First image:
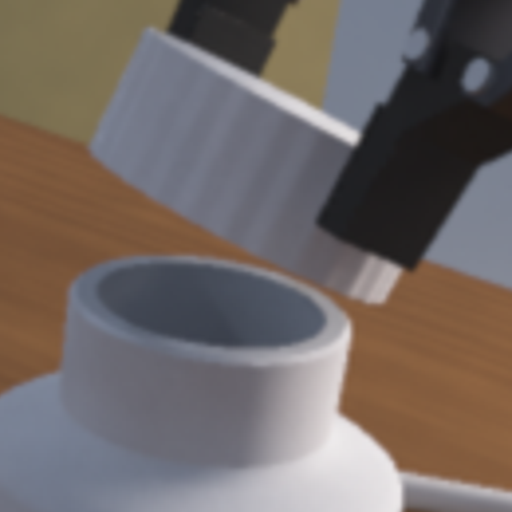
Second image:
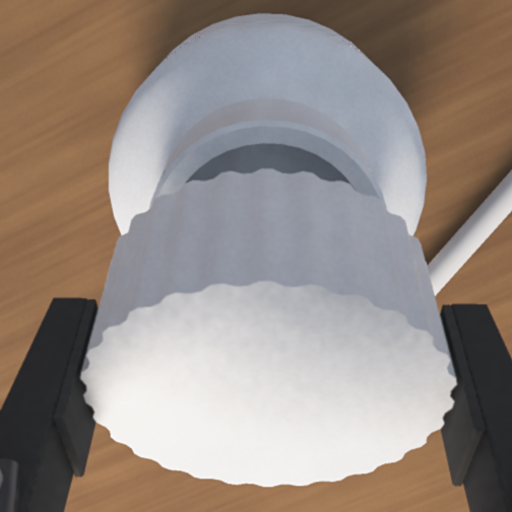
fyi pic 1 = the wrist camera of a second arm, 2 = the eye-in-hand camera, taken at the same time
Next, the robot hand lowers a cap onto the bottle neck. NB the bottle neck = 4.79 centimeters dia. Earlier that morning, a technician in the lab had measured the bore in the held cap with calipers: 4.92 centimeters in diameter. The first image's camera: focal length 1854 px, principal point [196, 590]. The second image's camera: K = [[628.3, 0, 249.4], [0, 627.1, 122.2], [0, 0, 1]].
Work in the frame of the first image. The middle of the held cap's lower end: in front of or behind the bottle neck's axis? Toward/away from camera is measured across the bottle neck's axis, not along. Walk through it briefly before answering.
The first image: leading end at [237, 223], bottle neck at [211, 303]
The second image: leading end at [267, 287], bottle neck at [267, 239]
Let g be the gap along the axis, d the offset away from the first image's camera, and s the offset to the right in the first image
s ≈ 2.2 mm
In the first image it looks 13.5 mm out along the axis: 0.94 g + 0.34 d = 13.5
In the second image it looks -0.2 mm across the axis (right is positive): 0.84 d - 0.54 s = -0.2
Solving: g = 13.9 mm, d = 1.2 mm
So: Behind
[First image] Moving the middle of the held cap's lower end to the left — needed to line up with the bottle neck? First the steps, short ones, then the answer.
Leading end at [237, 223], bottle neck at [211, 303]
Gap along the axis ≈ 13.9 mm
Pushed straight on, it lands at [225, 302]
Its miss has a component of 13.3 px to the right
Scale that way ≈ 5.92 px/mm
Offset = 13.3 / 5.92 = 2.2 mm
So: Yes
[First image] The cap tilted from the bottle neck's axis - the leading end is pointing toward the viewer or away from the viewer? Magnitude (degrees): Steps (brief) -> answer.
If it were straight, the cap would be seen about 72° from end-on
It's seen about 84° from end-on
Its rear end leans 84 - 72 = 12° away from the viewer, so its leading end points toward the viewer
So: 12 degrees toward
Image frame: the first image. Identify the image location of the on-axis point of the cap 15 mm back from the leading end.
[279, 141]
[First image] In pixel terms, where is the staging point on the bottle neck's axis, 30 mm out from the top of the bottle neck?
[238, 127]
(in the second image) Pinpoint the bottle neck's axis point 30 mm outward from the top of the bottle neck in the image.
[269, 327]
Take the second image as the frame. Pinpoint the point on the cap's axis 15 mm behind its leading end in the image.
[267, 364]
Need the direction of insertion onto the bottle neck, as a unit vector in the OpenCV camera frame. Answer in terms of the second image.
[0.02, -0.26, 0.97]
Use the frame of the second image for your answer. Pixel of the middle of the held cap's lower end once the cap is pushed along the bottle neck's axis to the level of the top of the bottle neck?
[267, 251]
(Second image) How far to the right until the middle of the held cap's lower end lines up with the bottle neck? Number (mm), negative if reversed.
0.1
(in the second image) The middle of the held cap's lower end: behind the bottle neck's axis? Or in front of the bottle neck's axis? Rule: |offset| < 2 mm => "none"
Behind
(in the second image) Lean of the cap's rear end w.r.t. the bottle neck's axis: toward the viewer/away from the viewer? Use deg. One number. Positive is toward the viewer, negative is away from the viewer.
-21
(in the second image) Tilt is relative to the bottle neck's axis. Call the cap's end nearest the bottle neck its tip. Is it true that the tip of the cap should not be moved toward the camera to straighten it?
Yes
